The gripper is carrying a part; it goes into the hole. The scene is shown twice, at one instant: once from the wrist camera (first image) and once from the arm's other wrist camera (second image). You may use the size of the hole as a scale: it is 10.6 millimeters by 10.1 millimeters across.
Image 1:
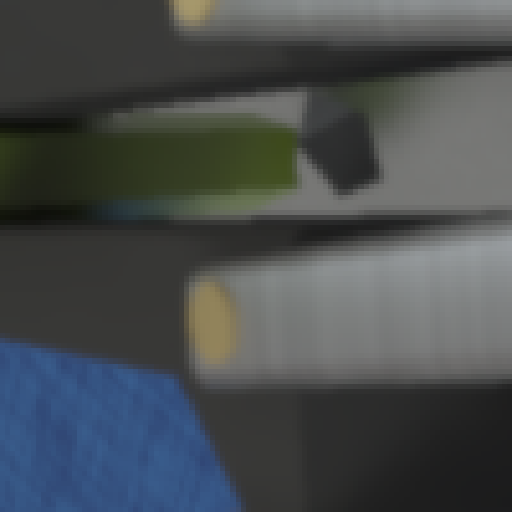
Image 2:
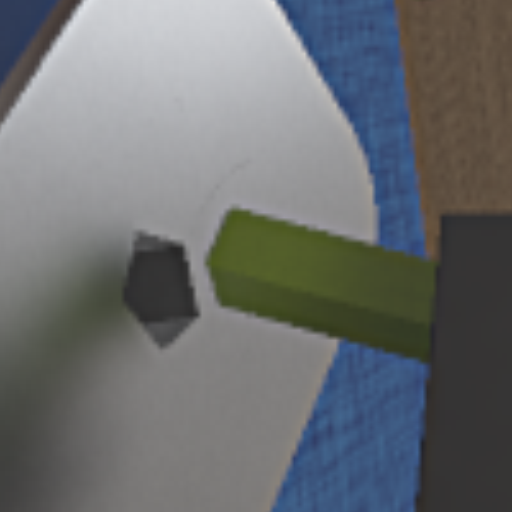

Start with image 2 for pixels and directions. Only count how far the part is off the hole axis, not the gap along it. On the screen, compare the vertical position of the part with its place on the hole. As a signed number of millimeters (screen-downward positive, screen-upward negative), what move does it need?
+2.3 mm
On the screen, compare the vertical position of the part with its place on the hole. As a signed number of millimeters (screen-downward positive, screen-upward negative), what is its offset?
-2.3 mm
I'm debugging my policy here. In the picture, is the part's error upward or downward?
Upward
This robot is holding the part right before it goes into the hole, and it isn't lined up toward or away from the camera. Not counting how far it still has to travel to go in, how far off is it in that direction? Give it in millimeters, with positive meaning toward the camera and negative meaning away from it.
-3.6 mm
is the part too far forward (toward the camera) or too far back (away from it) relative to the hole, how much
too far back, 3.6 mm
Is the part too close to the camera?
No.
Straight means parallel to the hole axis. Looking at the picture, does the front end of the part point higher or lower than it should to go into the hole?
higher
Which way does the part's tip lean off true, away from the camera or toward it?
Toward
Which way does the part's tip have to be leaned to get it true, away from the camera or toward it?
Away
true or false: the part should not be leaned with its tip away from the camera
false
